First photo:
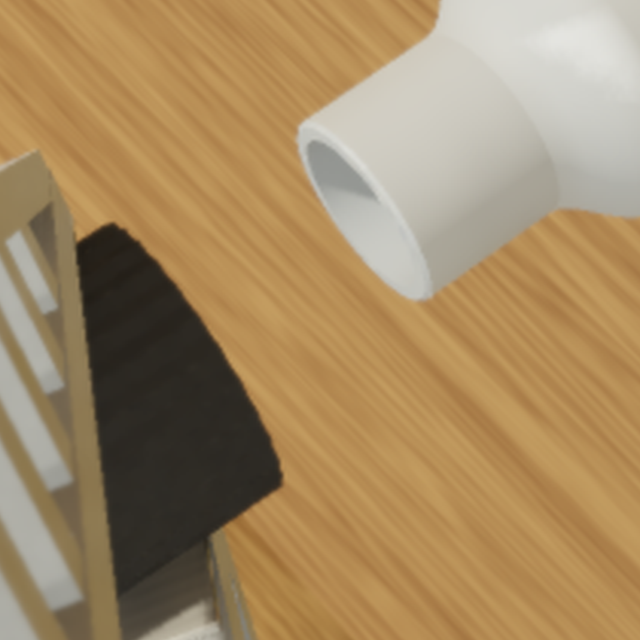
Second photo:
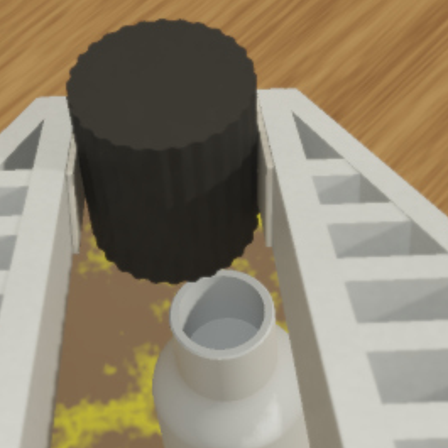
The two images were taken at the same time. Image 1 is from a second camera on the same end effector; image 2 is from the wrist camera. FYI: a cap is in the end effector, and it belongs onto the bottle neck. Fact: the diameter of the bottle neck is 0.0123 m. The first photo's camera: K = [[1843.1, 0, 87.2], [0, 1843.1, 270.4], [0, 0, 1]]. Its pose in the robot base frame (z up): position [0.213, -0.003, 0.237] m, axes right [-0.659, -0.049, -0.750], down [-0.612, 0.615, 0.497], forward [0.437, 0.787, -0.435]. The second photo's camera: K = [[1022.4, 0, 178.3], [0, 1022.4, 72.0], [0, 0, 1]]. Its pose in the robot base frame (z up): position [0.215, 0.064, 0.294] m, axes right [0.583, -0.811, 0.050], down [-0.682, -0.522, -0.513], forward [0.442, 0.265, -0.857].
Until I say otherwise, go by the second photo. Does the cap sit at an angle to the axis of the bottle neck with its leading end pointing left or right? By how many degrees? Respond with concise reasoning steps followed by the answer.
Leading end at (174, 214)
20 mm back along its center line: (161, 85)
If it were straight, that would be at (154, 85)
The difference has a component of 7.2 px right
At about 10.12 px/mm, that's 7.2 / 10.12 = 0.7 mm
Its back end leans asin(0.7 / 20) = 2° that way, so its leading end points left
=> left, 2 degrees

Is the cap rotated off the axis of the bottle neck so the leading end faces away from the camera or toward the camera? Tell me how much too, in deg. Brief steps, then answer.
Leading end at (174, 214)
20 mm back along its center line: (161, 85)
If it were straight, that would be at (154, 85)
The difference has a component of 1.6 px toward the camera
At about 6.86 px/mm, that's 1.6 / 6.86 = 0.2 mm
Its back end leans asin(0.2 / 20) = 1° that way, so its leading end points away from the camera
=> away, 1 degree

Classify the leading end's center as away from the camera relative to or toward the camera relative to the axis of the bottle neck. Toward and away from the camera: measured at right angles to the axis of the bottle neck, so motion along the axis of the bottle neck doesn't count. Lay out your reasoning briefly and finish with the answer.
The second photo: leading end at (174, 214), bottle neck at (221, 311)
The first photo: leading end at (192, 355), bottle neck at (359, 214)
Let g be the gap along the axis, d the offset away from the second photo's camera, and s the offset to the right in the second photo
s ≈ -3.6 mm
In the second photo it looks 11.1 mm out along the axis: 0.57 g + 0.82 d + 0.02 s = 11.1
In the first photo it looks 12.9 mm out along the axis: 0.97 g + 0.24 d - 0.1 s = 12.9
Solving: g = 11.5 mm, d = 5.6 mm
=> away
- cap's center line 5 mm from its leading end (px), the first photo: (122, 400)
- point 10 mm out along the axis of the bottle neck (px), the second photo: (214, 258)
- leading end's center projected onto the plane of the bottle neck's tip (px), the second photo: (185, 277)
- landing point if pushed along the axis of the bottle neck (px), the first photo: (348, 246)

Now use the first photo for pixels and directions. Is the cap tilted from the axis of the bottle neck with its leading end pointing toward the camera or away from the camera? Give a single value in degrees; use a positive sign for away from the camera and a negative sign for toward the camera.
1
